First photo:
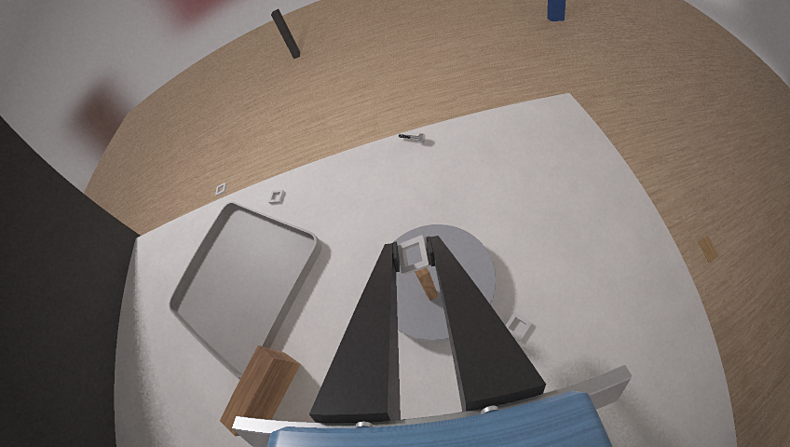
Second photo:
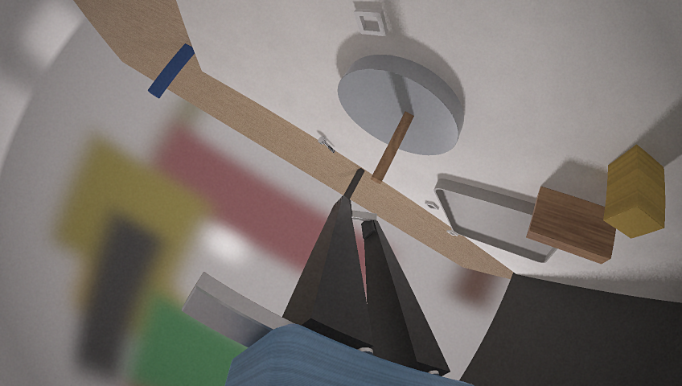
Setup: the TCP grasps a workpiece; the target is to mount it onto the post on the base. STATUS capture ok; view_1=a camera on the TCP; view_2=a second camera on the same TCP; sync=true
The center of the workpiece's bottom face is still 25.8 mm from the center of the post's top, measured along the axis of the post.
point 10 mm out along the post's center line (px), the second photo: (369, 192)
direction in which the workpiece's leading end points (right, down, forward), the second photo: [0.09, -0.98, 0.19]
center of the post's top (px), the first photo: (421, 270)
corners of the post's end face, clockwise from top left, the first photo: (413, 268), (423, 262), (429, 271), (419, 277)
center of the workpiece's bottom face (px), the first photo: (415, 255)
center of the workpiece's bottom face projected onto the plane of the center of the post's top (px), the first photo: (422, 271)
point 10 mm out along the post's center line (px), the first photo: (418, 264)
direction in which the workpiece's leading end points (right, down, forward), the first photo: [0.55, 0.27, 0.79]
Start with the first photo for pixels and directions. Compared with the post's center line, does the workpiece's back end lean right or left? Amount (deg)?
23° left
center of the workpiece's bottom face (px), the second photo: (358, 212)
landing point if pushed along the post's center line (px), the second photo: (376, 180)
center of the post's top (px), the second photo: (375, 180)
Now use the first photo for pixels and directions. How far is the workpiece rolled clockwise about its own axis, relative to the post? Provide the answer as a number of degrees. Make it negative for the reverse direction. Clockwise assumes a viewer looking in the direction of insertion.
22
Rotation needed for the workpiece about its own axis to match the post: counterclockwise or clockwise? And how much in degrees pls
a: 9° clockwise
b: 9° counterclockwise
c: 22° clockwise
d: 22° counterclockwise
d
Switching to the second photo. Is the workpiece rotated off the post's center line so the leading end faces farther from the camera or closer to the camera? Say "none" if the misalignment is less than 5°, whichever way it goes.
none
